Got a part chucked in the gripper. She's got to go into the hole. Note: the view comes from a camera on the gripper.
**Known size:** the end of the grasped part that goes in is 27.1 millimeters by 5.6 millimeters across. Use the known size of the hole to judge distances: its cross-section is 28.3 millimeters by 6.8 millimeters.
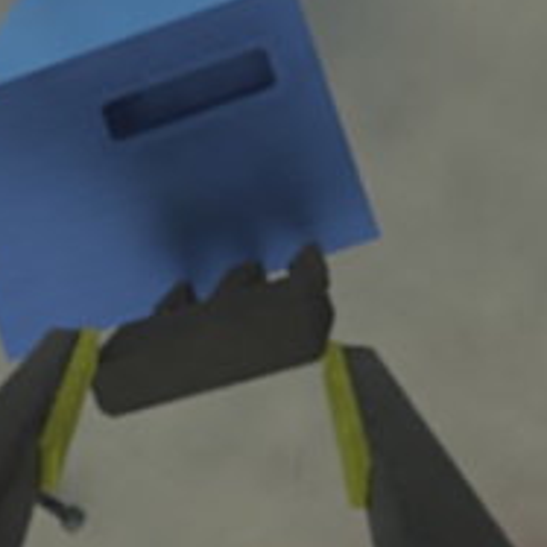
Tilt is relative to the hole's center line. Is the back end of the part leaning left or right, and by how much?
Left, 9°
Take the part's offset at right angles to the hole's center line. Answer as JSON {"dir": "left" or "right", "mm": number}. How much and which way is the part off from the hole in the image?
{"dir": "right", "mm": 10.3}
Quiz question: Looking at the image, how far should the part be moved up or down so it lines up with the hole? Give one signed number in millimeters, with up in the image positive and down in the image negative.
+28.5 mm
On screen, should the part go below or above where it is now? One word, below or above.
above
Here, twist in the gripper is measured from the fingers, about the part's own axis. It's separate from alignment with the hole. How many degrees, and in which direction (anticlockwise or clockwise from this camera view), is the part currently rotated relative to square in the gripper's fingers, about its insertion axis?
23°, anticlockwise
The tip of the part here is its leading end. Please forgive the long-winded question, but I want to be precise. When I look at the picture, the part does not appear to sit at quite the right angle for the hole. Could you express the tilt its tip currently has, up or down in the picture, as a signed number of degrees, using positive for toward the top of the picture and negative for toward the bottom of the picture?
+2°
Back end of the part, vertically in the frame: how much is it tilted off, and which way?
2°, down
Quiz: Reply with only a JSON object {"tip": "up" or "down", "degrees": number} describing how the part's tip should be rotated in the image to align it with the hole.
{"tip": "down", "degrees": 2}
